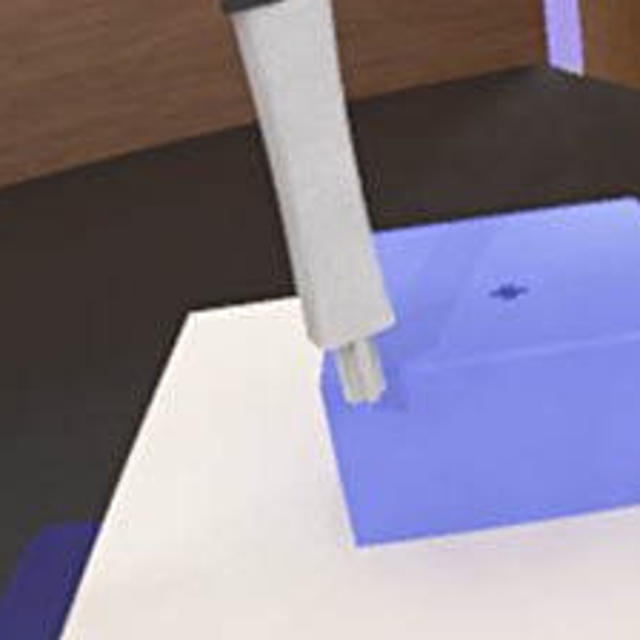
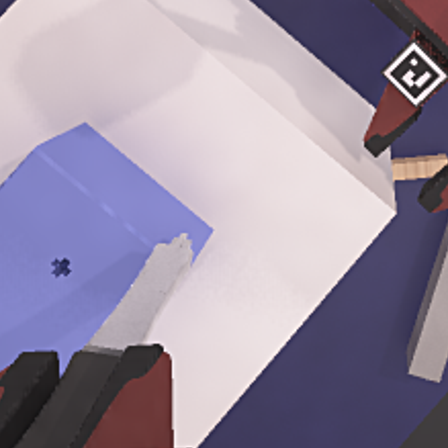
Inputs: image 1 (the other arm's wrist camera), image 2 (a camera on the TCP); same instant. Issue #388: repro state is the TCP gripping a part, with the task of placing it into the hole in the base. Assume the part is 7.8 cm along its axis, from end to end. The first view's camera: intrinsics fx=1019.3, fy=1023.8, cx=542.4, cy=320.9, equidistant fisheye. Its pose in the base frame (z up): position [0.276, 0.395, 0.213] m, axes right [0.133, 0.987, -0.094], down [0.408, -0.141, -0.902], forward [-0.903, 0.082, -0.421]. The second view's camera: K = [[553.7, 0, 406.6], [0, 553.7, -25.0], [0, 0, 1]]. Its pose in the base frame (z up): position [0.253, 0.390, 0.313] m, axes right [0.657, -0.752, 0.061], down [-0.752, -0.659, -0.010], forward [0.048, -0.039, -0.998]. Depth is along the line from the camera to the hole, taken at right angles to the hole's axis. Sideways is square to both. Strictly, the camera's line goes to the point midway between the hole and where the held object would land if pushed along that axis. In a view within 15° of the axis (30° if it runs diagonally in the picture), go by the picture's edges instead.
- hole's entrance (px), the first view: (508, 291)
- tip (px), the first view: (366, 394)
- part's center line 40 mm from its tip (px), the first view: (294, 77)
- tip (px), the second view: (182, 241)
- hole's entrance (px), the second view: (60, 267)
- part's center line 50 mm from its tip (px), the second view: (102, 369)
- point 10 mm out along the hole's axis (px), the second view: (39, 287)
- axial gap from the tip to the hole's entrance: 0.3 mm
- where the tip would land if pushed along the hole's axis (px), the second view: (183, 241)
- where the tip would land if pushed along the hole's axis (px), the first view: (366, 396)
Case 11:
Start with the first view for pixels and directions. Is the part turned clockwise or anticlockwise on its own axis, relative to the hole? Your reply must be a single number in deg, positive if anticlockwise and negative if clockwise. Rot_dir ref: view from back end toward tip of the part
27
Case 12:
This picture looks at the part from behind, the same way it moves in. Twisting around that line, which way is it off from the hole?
Counterclockwise.
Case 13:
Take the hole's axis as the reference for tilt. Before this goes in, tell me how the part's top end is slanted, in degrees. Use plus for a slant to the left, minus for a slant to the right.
+2°
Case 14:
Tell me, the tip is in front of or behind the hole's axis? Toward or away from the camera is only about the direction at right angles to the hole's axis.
in front
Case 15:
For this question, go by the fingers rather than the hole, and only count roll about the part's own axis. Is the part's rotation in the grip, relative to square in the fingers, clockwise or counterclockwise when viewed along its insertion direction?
Clockwise
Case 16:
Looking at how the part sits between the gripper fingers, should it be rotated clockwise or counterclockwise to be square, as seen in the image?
Counterclockwise
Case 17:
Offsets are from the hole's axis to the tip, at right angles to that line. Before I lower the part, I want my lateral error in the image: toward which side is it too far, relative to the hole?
The left.
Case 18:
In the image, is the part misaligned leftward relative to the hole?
Yes
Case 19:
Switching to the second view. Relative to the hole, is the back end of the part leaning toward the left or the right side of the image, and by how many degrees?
Toward the right side, 2 degrees
